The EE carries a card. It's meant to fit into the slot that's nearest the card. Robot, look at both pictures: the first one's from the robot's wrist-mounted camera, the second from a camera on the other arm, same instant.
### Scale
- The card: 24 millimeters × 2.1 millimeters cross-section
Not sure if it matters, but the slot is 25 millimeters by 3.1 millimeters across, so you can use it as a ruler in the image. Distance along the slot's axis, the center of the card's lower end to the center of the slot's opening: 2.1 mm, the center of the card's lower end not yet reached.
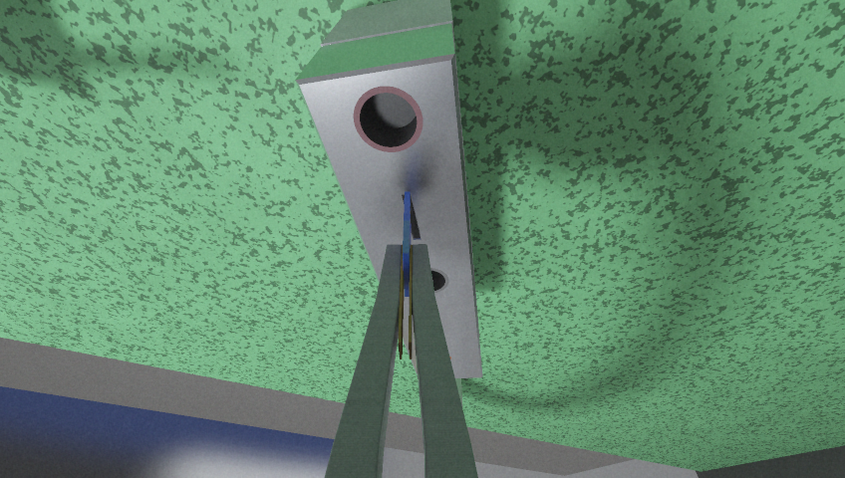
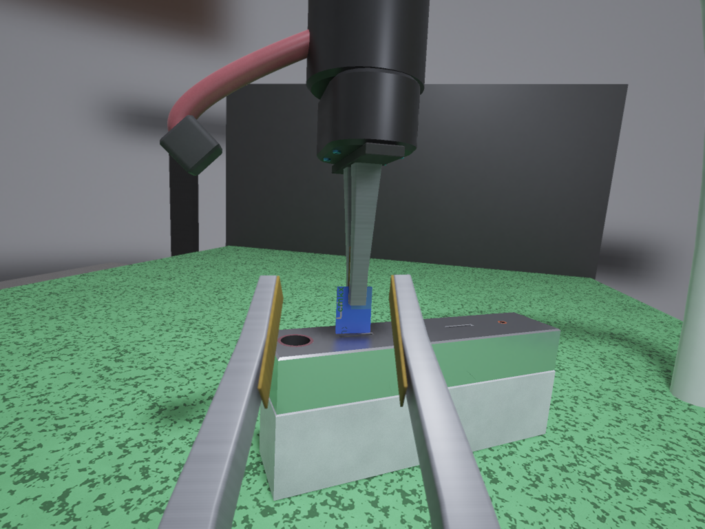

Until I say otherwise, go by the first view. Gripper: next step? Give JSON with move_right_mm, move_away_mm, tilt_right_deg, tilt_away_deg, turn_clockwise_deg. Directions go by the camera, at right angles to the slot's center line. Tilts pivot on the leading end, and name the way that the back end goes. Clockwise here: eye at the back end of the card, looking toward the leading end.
{"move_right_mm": 1.8, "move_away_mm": 3.4, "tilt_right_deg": -3, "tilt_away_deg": 1, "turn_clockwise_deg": -10}
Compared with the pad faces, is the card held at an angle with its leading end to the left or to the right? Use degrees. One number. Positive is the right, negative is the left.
0
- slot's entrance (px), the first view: (412, 218)
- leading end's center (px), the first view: (408, 215)
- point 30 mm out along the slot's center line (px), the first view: (407, 274)
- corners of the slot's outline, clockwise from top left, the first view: (402, 195), (410, 194), (420, 238), (413, 239)
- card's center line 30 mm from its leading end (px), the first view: (406, 272)
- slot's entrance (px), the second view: (357, 334)
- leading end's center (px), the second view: (352, 332)
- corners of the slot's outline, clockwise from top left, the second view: (339, 335), (372, 332), (374, 334), (341, 337)
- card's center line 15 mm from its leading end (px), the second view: (353, 311)
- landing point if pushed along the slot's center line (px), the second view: (352, 335)
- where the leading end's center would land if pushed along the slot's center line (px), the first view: (408, 211)
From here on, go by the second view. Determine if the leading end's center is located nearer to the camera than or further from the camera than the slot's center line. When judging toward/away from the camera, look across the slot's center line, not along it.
nearer
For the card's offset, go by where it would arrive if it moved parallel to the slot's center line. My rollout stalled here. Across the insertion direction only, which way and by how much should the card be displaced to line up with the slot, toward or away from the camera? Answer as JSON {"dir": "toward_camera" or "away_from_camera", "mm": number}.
{"dir": "away_from_camera", "mm": 2}
